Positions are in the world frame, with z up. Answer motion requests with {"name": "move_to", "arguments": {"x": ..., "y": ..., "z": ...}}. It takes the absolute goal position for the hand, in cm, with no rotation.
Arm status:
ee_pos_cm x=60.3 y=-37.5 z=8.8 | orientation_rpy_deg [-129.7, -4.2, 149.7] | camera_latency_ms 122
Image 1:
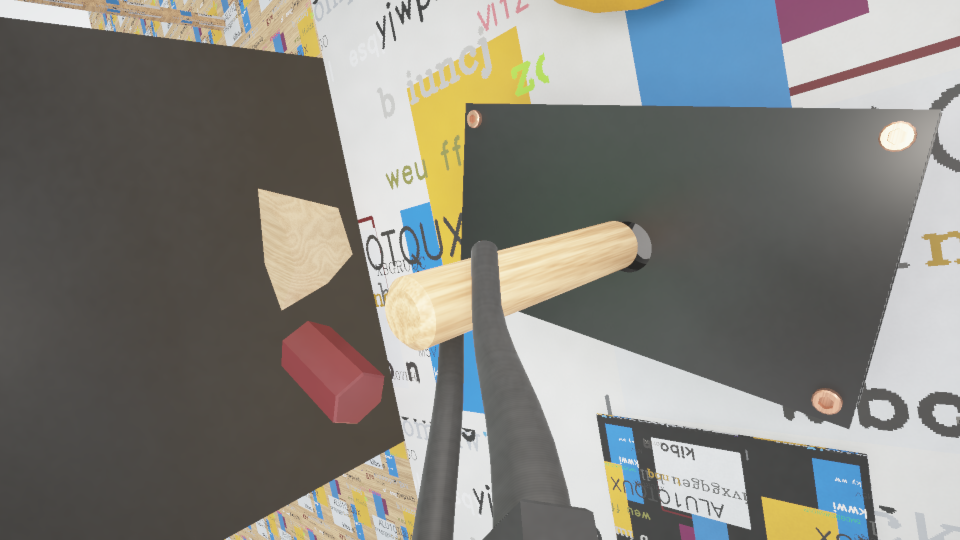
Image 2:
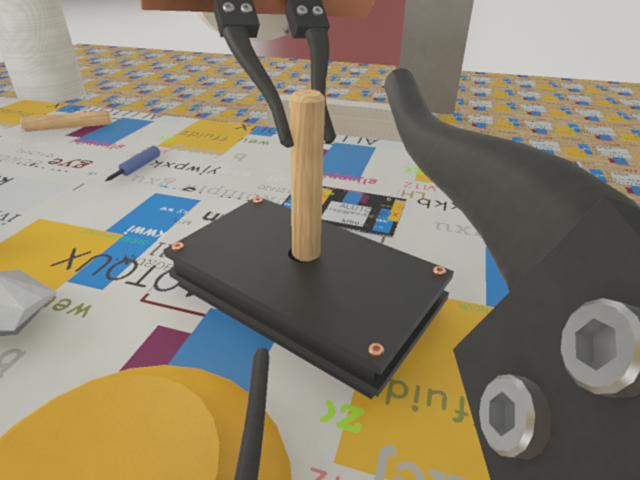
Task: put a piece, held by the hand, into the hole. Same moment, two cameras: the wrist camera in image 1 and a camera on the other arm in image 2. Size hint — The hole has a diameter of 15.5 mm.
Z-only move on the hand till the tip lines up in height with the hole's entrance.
{"name": "move_to", "arguments": {"x": 60.3, "y": -37.5, "z": 8.8}}
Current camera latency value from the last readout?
122 ms
